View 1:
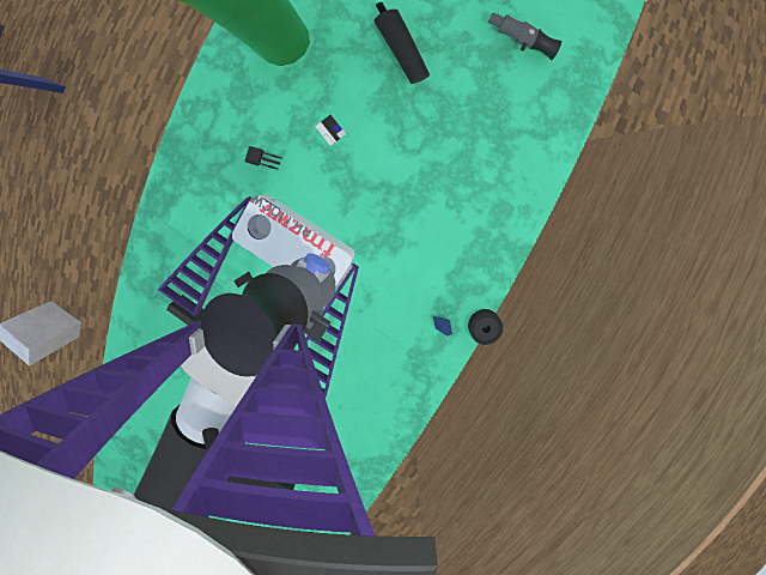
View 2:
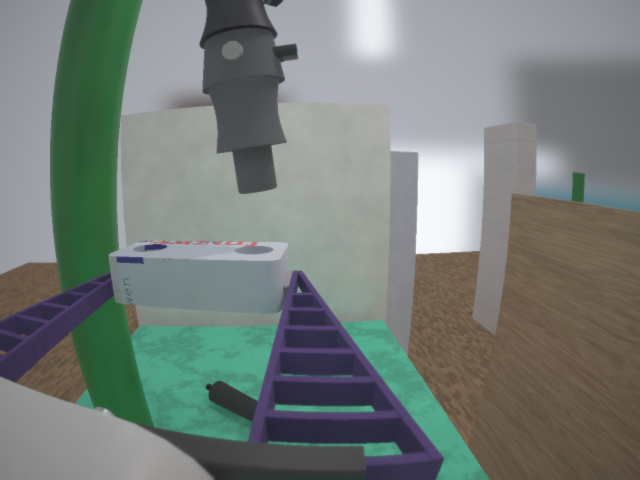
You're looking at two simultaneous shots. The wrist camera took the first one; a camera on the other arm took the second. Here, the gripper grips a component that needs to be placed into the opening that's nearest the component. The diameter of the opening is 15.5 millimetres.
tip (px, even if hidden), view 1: (320, 276)
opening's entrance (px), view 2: (254, 249)
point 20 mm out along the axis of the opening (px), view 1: (317, 276)
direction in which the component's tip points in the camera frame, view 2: [0.12, 0.96, 0.26]

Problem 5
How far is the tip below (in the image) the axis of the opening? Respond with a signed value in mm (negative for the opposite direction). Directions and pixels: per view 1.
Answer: -1
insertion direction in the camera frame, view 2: [-0.01, 0.98, 0.19]
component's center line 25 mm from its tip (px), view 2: (248, 126)
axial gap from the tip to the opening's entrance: 23 mm
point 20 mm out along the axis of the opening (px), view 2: (252, 198)
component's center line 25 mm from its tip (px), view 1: (304, 287)
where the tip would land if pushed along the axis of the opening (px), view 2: (259, 248)
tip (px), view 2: (258, 190)
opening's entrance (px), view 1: (323, 268)

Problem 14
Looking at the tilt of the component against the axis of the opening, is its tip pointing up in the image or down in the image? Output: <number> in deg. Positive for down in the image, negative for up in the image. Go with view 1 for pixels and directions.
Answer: 0
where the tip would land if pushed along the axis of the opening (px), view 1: (327, 267)

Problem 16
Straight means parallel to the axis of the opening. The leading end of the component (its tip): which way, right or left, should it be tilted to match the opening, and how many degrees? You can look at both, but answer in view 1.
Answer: Left, 9°

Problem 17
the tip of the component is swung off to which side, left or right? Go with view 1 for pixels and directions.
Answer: right
